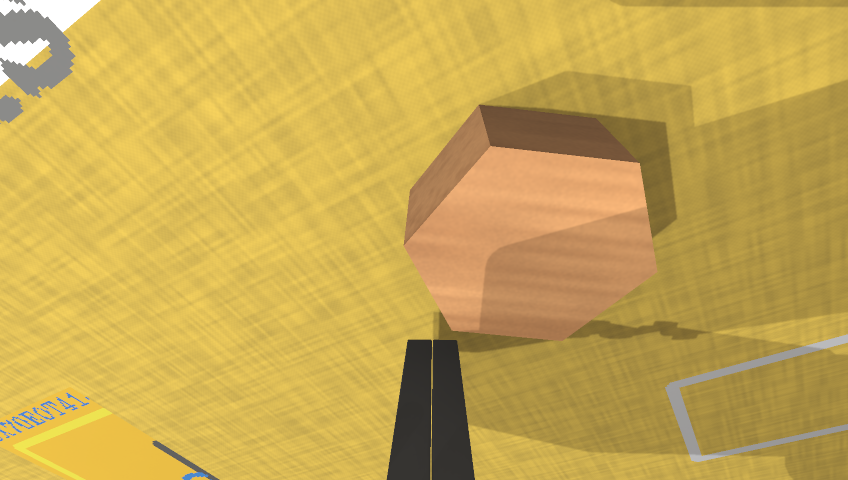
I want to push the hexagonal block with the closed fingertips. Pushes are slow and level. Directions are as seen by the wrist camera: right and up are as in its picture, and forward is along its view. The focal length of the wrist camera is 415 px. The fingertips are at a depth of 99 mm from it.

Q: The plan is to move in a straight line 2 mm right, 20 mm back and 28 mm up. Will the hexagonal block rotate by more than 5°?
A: Yes
